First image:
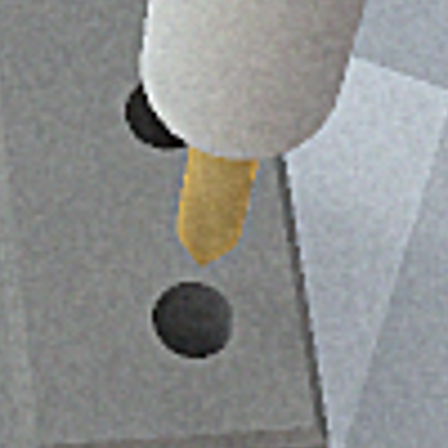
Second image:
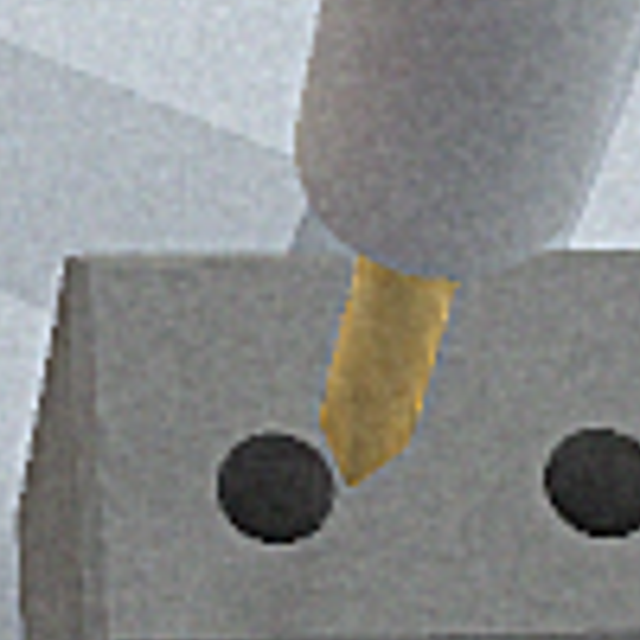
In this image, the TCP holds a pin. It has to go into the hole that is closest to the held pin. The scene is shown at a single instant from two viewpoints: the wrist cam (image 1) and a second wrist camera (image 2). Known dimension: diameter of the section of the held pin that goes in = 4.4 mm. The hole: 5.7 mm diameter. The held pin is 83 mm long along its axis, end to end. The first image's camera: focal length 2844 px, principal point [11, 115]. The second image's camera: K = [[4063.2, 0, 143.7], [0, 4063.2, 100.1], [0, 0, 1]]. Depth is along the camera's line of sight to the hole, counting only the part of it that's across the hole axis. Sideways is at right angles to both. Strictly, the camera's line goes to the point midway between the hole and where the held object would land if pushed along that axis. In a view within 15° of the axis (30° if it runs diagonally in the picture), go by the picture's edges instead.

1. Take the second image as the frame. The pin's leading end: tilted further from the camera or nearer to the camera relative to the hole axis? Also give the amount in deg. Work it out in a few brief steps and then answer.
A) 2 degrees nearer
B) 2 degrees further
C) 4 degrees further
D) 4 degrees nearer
Leading end at [351, 481]
30 mm back along its center line: [435, 165]
If it were straight, that would be at [454, 219]
The difference has a component of 44.6 px further from the camera
At about 21.96 px/mm, that's 44.6 / 21.96 = 2.0 mm
Its top leans asin(2.0 / 30) = 4° that way, so its leading end points nearer to the camera
Answer: D
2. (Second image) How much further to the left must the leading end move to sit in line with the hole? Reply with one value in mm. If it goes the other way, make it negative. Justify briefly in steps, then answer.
Leading end at [351, 481], hole at [275, 488]
Gap along the axis ≈ 2.5 mm
Pushed straight in, it lands at [343, 499]
Its miss has a component of 67.6 px to the right
Scale that way ≈ 21.01 px/mm
Offset = 67.6 / 21.01 = 3.2 mm
Answer: 3.2
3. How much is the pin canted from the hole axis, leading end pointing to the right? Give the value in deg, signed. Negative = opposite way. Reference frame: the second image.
3
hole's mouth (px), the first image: [193, 320]
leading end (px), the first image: [201, 262]
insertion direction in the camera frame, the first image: [-0.09, 0.44, 0.89]
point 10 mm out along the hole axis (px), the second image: [303, 410]
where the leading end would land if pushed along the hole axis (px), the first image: [196, 276]
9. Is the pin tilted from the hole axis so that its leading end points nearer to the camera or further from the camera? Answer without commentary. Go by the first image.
further
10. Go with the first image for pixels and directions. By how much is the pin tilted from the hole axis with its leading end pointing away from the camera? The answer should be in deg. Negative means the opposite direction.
3
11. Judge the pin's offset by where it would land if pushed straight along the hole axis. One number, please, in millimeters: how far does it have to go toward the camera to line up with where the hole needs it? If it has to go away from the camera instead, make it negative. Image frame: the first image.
+3.2 mm
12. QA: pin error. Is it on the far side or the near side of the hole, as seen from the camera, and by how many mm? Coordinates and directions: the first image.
Far side, 3.2 mm
